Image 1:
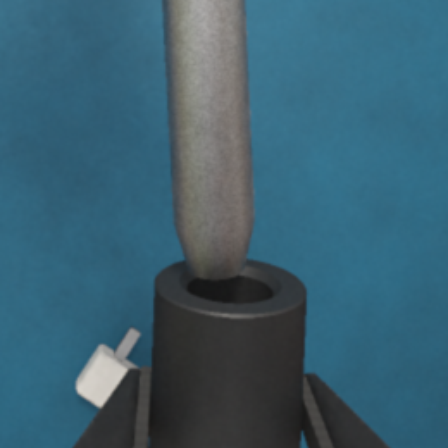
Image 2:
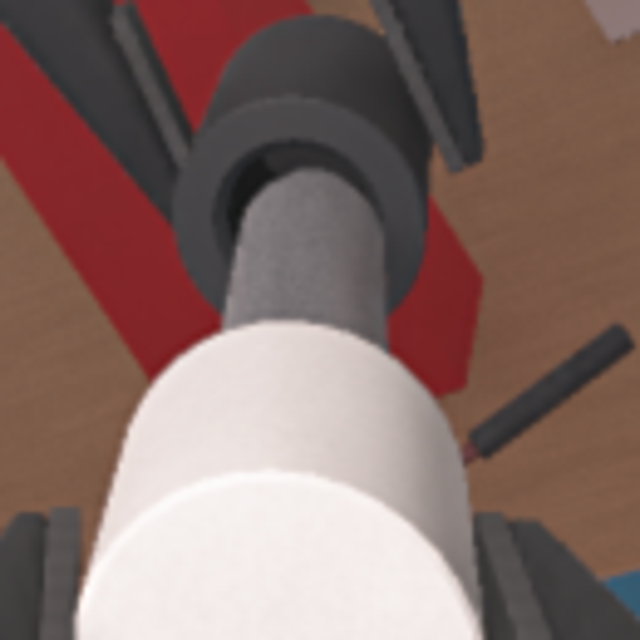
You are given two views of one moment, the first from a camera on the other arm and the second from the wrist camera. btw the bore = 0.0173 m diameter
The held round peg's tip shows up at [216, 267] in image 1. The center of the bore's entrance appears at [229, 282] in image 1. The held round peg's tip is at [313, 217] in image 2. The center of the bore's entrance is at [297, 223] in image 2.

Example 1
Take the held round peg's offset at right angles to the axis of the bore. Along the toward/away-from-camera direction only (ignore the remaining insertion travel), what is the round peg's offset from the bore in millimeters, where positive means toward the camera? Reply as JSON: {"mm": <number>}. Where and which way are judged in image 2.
{"mm": 2.7}
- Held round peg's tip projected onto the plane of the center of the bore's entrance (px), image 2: [316, 206]
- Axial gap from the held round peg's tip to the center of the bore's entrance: 3.2 mm
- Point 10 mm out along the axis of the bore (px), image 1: [231, 232]
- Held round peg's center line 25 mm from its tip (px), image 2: [307, 297]

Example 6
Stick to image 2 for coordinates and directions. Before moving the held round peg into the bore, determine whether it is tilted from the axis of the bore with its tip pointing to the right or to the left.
Left

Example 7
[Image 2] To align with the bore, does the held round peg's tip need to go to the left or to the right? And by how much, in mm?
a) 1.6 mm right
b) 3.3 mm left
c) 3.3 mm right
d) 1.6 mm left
d

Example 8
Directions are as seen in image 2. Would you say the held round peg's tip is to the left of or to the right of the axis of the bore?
Right
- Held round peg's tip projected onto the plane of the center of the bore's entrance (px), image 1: [215, 284]

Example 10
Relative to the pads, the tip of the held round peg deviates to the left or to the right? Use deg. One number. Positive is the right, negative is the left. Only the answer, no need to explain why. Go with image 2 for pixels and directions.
7
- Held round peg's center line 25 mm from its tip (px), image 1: [210, 143]
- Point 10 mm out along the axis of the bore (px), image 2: [289, 259]

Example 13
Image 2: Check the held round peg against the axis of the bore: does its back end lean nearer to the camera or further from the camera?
Nearer

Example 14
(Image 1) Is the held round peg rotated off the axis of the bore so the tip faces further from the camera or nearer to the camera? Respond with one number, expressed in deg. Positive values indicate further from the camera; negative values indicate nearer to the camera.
3

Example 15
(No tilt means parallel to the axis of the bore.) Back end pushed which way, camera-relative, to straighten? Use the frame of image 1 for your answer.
Away from the camera.
